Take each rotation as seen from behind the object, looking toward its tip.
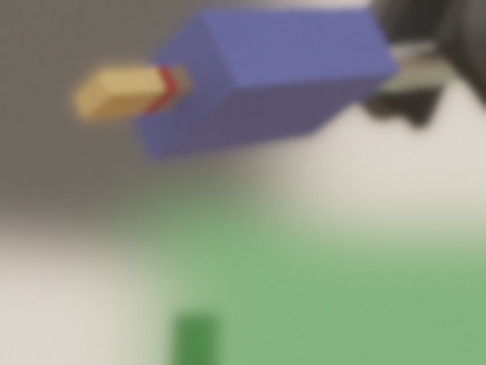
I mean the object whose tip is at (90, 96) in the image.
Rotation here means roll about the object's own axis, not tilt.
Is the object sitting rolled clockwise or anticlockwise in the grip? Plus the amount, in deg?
18 degrees clockwise
